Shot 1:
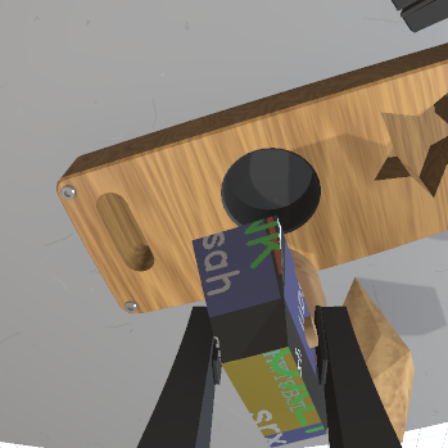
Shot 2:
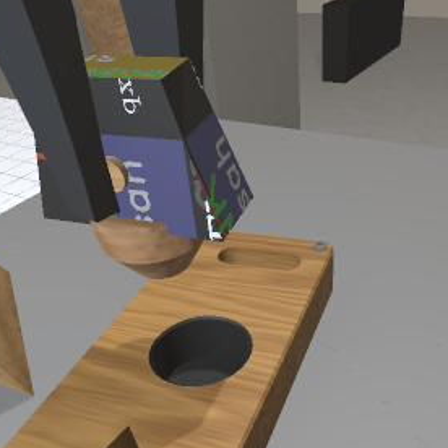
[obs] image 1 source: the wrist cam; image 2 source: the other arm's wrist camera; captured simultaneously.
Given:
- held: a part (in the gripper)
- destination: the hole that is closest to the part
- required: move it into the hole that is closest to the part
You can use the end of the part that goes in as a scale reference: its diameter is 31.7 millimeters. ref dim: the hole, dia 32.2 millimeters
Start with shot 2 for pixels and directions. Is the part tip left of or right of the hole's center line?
Left
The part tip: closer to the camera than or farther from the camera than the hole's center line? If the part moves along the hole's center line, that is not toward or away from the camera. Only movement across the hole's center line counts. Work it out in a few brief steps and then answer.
Shot 2: tip at [164, 261], hole at [200, 348]
Shot 1: tip at [262, 270], hole at [271, 194]
Let g be the gap along the axis, d the offset away from shot 2's camera, and s the offset to the right in shot 2
s ≈ -4.5 mm
In shot 2 it looks 27.7 mm out along the axis: 0.76 g + 0.65 d + 0.01 s = 27.7
In shot 1 it looks -4.5 mm across the axis (right is positive): -0.67 d - 0.74 s = -4.5
Solving: g = 26.5 mm, d = 11.7 mm
So: Farther
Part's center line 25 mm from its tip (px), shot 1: [268, 325]
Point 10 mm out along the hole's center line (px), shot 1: [272, 208]
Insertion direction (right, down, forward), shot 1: [-0.04, -0.33, 0.94]
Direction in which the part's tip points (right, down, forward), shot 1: [-0.08, -0.31, 0.95]
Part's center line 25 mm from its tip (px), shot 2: [141, 181]
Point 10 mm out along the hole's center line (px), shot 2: [195, 324]
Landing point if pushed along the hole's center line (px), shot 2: [182, 330]
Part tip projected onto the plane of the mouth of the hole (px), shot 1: [260, 224]
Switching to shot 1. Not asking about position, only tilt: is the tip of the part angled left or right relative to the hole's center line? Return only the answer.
Left
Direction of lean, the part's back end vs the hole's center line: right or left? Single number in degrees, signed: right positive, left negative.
3
